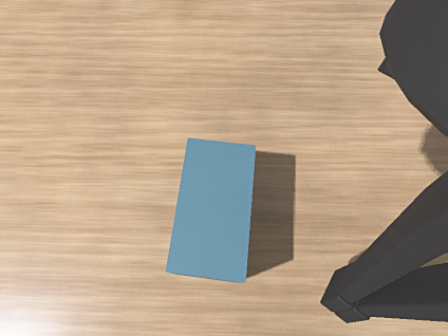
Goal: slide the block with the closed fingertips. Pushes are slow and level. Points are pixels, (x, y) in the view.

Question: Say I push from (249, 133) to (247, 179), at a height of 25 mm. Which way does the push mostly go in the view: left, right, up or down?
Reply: down

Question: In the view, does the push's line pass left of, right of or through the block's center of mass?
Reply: Right of it

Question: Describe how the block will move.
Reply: It slides, and turns clockwise by about 20° (seen from above).
